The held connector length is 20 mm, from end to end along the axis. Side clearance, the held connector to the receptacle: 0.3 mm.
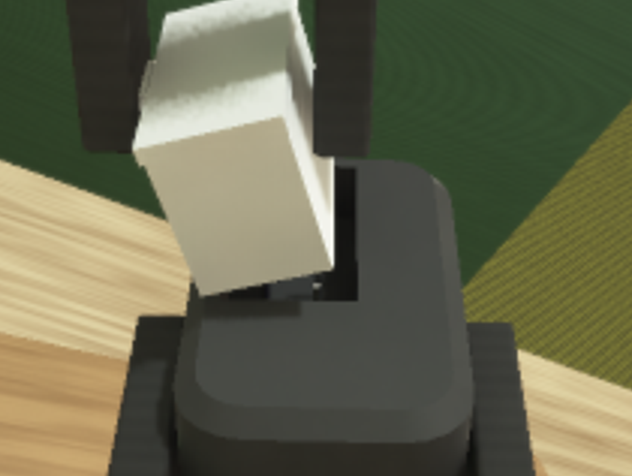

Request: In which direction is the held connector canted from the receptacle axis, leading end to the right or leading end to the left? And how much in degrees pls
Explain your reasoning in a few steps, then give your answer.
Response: Leading end at [272, 210]
10 mm back along its center line: [246, 137]
If it were straight, that would be at [271, 133]
The difference has a component of 25.4 px to the left
At about 9.24 px/mm, that's 25.4 / 9.24 = 2.7 mm
Its rear end leans asin(2.7 / 10) = 16° that way, so its leading end points to the right
Final answer: 16 degrees right
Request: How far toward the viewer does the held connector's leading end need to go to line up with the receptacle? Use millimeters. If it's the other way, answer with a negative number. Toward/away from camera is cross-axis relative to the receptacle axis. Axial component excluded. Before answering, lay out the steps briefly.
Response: Leading end at [272, 210], receptacle at [292, 227]
Gap along the axis ≈ 4.2 mm
Pushed straight in, it lands at [273, 240]
Its miss has a component of 12.9 px toward the viewer
Scale that way ≈ 4.94 px/mm
Offset = 12.9 / 4.94 = 2.6 mm
Final answer: -2.6
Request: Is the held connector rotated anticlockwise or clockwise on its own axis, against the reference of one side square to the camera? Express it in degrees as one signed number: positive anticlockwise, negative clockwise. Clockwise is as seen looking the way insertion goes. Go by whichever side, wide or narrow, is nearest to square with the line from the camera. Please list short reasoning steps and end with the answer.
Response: Across its leading end, its midline runs from [212, 223] to [334, 197]
Square to the camera, that would run from [212, 232] to [333, 189]
So it's rolled about 14° clockwise
Final answer: -14
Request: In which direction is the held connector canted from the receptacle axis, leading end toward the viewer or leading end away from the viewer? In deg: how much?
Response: 1 degree away
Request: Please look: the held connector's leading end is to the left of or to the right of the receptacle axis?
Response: left
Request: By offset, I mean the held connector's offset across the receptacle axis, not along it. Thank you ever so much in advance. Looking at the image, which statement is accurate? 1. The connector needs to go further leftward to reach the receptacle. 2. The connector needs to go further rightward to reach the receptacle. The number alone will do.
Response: 2
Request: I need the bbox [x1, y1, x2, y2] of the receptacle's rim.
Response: [218, 164, 357, 302]
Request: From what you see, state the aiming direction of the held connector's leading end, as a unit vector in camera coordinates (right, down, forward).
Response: [0.26, 0.74, 0.62]
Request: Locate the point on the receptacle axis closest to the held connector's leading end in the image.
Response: [292, 198]
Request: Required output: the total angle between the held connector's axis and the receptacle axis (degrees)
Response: 16
